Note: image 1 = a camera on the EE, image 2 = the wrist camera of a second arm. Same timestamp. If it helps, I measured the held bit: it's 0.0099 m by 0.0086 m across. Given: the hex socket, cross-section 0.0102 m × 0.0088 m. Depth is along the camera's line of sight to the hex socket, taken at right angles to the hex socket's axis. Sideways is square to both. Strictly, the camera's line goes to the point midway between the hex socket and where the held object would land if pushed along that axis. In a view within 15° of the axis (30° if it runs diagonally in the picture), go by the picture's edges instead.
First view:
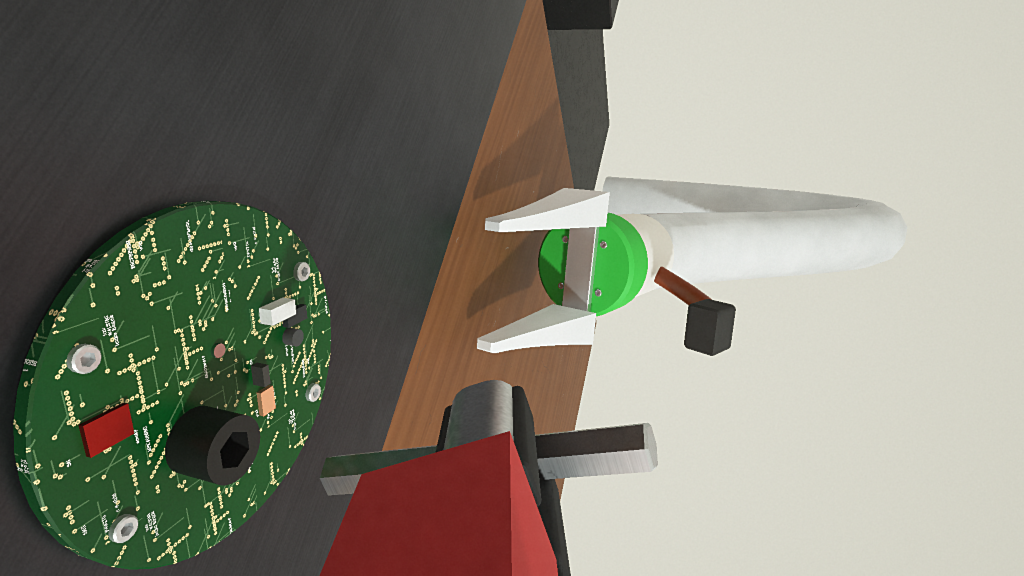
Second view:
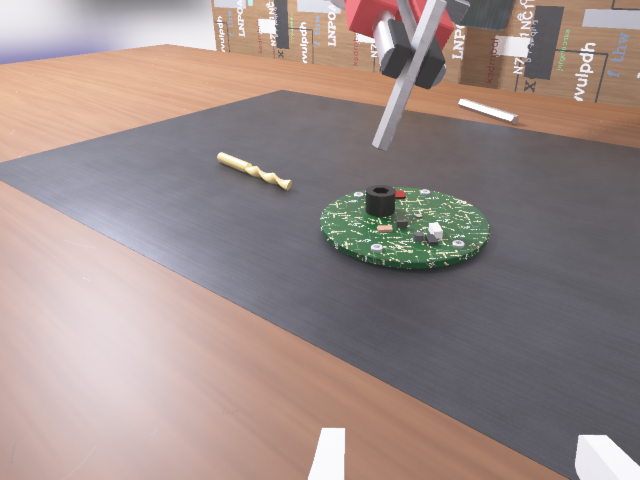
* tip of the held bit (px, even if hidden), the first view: [332, 475]
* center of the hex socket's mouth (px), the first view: [235, 449]
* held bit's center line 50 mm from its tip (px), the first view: [521, 458]
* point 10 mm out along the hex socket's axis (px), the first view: [267, 458]
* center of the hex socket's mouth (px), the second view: [380, 190]
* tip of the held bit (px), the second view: [379, 147]
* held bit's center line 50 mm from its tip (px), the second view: [415, 56]
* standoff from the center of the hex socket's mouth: 26.5 mm
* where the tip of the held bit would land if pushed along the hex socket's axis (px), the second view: [377, 192]
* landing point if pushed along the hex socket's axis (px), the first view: [243, 452]
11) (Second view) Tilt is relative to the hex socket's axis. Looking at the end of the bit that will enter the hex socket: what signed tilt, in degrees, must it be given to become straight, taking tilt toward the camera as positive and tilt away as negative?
-3°
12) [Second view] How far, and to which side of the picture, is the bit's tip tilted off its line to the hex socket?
19° to the left
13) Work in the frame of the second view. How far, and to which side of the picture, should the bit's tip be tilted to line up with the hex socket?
19° to the right
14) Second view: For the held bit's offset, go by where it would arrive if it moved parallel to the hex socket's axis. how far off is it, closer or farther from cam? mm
closer, 2.9 mm
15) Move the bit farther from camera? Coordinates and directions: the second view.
Yes
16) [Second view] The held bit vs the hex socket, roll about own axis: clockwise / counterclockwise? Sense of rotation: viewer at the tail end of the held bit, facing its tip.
counterclockwise
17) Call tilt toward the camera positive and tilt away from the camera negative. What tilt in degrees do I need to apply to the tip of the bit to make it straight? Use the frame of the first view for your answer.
+13°
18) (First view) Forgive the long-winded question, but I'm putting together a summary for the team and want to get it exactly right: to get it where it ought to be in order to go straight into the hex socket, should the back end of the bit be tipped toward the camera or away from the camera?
Away
